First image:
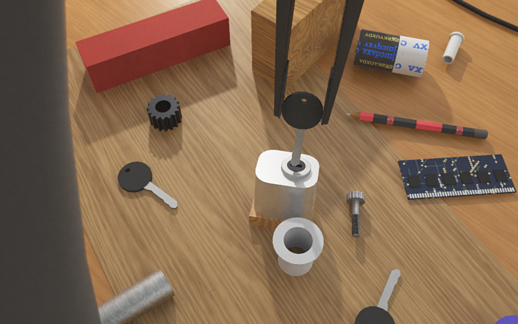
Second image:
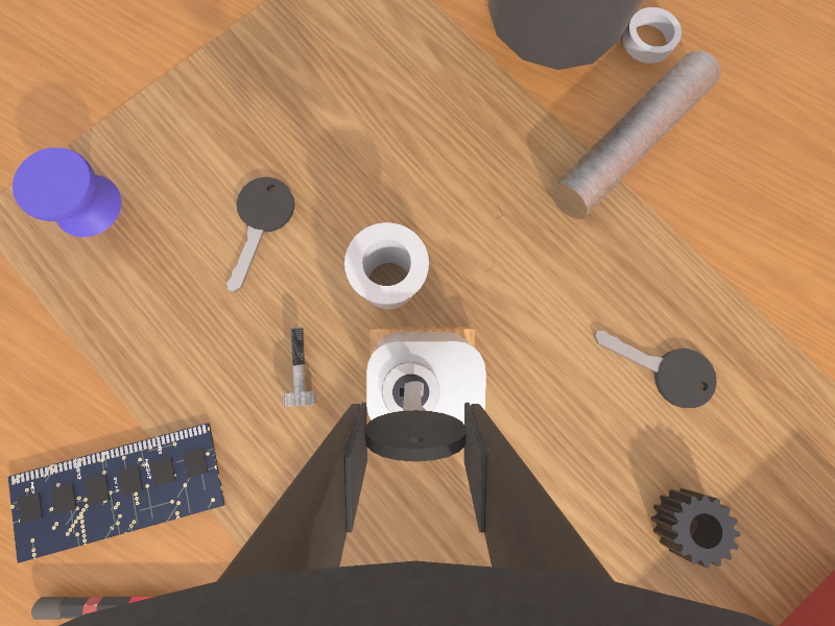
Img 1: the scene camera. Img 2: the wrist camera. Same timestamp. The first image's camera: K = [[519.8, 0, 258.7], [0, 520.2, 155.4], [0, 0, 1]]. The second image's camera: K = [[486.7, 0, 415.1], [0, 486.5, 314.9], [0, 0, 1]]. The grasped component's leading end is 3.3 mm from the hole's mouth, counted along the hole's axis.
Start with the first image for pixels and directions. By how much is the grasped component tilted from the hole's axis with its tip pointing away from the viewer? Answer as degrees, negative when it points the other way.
-5
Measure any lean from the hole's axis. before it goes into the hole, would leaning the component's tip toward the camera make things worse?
yes
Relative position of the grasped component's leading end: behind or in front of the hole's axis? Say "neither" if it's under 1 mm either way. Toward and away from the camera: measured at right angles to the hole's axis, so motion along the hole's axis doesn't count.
in front
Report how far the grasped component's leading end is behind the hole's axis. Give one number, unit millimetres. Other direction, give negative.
-3.6
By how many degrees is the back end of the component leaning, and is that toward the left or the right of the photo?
2°, toward the right.
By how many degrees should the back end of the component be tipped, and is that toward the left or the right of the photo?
2°, toward the left.
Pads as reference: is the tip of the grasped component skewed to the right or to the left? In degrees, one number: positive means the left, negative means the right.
0
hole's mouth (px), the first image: [296, 165]
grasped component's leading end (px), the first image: [293, 165]
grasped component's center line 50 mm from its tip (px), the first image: [303, 104]
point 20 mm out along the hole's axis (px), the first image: [298, 144]
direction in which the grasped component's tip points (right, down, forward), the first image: [-0.08, 0.80, 0.60]
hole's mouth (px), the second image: [410, 392]
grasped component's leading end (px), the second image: [415, 384]
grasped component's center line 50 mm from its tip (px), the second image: [415, 440]
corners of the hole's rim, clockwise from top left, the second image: [399, 388], [422, 388], [422, 396], [399, 396]
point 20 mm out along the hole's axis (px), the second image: [411, 405]
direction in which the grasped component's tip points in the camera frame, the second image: [0.00, -0.15, 0.99]
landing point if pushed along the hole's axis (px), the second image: [415, 382]
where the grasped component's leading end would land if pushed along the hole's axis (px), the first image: [293, 168]
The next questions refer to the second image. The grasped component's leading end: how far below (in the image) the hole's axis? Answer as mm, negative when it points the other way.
-3.6
